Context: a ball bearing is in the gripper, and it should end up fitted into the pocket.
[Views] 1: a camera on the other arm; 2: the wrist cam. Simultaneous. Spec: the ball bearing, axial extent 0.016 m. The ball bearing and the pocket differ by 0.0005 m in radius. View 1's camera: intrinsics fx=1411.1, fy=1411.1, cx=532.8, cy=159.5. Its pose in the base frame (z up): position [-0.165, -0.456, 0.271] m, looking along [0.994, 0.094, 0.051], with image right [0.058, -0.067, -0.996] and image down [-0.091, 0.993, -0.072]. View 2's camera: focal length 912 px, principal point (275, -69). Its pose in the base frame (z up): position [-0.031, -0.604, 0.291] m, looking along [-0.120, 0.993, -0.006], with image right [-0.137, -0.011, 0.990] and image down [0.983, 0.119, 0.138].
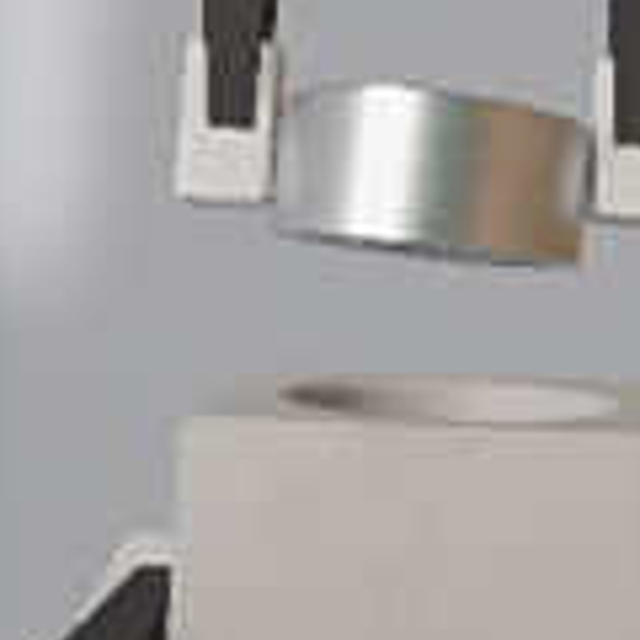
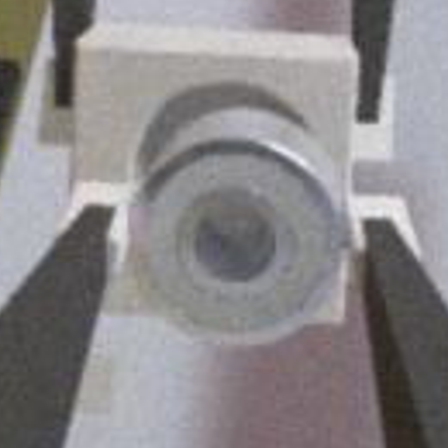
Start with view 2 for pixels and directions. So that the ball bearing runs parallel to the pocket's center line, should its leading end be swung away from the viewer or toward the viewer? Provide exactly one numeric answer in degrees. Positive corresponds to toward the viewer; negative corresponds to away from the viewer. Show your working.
If it were straight, the ball bearing would be seen about 19° from end-on
It's seen about 23° from end-on
Its rear end leans 23 - 19 = 4° away from the viewer, so its leading end points toward the viewer
Answer: -4
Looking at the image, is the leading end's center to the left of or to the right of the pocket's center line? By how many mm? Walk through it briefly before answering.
Leading end at (243, 205), pocket at (225, 176)
Gap along the axis ≈ 17.1 mm
Pushed straight in, it lands at (244, 177)
Its miss has a component of 19.2 px to the right
Scale that way ≈ 4.87 px/mm
Offset = 19.2 / 4.87 = 3.9 mm
Answer: right, 3.9 mm
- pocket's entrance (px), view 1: (450, 397)
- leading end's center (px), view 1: (424, 251)
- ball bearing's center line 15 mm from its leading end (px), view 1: (439, 127)
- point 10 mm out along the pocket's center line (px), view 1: (454, 312)
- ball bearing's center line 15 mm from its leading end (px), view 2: (235, 240)
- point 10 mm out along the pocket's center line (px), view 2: (223, 191)
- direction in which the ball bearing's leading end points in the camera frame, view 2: [0.06, -0.10, 0.99]
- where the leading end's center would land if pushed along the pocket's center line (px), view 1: (417, 396)
